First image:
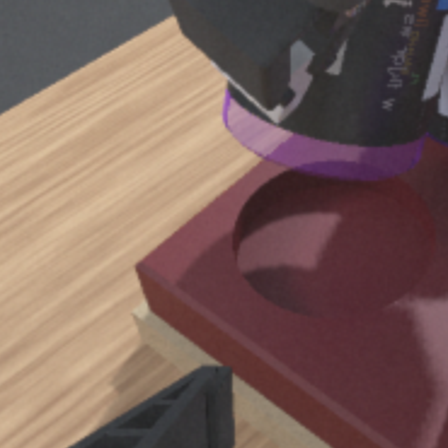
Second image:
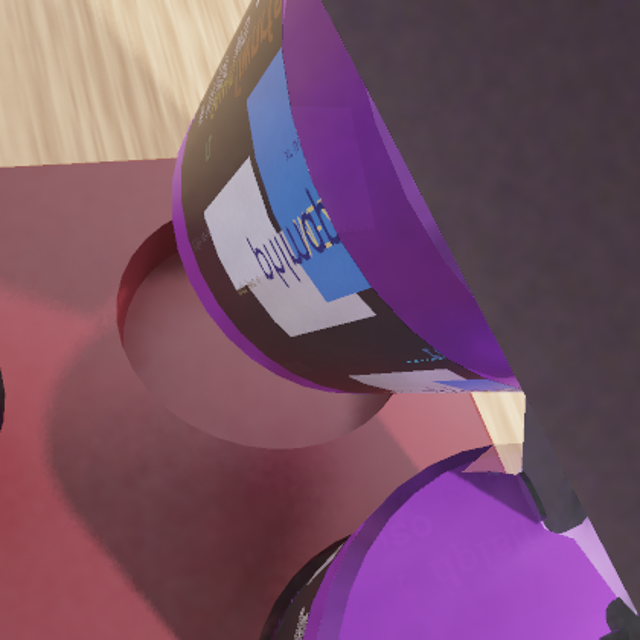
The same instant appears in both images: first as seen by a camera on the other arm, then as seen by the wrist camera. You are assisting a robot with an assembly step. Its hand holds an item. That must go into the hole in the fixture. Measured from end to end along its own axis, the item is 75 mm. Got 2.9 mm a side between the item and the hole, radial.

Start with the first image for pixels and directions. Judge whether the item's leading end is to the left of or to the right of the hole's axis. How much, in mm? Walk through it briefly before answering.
Lower end at (321, 137), hole at (334, 233)
Gap along the axis ≈ 35.0 mm
Pushed straight in, it lands at (325, 213)
Its miss has a component of 7.9 px left
Scale that way ≈ 3.12 px/mm
Offset = 7.9 / 3.12 = 2.5 mm
Answer: Left, 2.5 mm
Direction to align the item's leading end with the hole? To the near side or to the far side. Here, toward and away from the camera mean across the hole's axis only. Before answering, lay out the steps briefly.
The first image: lower end at (321, 137), hole at (334, 233)
The second image: lower end at (341, 236), hole at (274, 318)
Let g be the gap along the axis, d the offset away from the first image's camera, and s the offset to the right in the first image
s ≈ -2.5 mm
In the first image it looks 28.6 mm out along the axis: 0.63 g + 0.78 d + 0.01 s = 28.6
In the second image it looks 17.7 mm out along the axis: 0.52 g - 0.29 d - 0.8 s = 17.7
Solving: g = 34.9 mm, d = 8.5 mm
Answer: Near side
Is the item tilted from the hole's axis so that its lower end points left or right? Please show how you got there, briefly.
Lower end at (321, 137)
20 mm back along its center line: (335, 73)
If it were straight, that would be at (318, 85)
The difference has a component of 17.4 px right
At about 3.58 px/mm, that's 17.4 / 3.58 = 4.9 mm
Its back end leans asin(4.9 / 20) = 14° that way, so its lower end points left
Answer: Left
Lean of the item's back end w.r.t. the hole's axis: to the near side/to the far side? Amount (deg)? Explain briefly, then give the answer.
If it were straight, the item would be seen about 45° from end-on
It's seen about 67° from end-on
Its back end leans 67 - 45 = 22° to the far side, so its lower end points to the near side
Answer: Far side, 22°
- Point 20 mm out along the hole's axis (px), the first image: (332, 192)
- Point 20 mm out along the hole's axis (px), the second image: (284, 267)
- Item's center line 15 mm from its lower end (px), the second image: (375, 217)
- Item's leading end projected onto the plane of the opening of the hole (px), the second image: (313, 329)
